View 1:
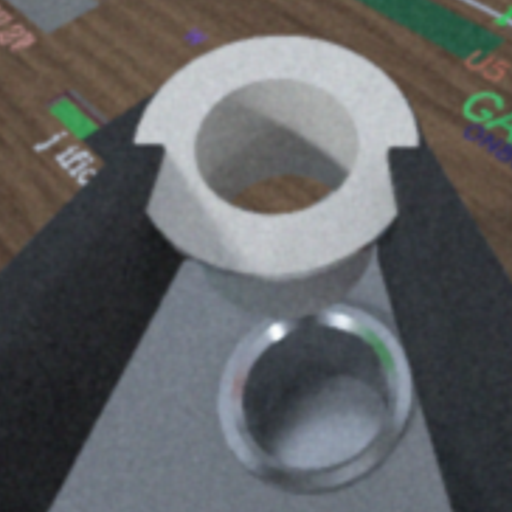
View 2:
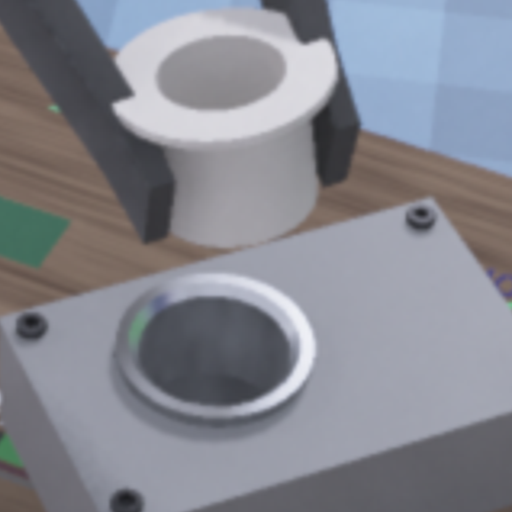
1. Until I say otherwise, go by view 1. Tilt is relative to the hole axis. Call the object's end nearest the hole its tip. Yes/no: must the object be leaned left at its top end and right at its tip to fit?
yes
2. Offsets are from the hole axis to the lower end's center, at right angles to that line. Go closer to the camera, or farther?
Closer.
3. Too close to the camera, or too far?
Too far.
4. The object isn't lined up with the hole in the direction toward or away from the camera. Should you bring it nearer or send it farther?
Nearer
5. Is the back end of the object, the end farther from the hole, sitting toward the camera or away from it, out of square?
Toward the camera
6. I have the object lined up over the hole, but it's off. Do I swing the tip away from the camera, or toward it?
Toward the camera.
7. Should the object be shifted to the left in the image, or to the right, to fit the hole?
It should be shifted to the left.
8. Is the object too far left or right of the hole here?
right
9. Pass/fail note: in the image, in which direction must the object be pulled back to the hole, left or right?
Left
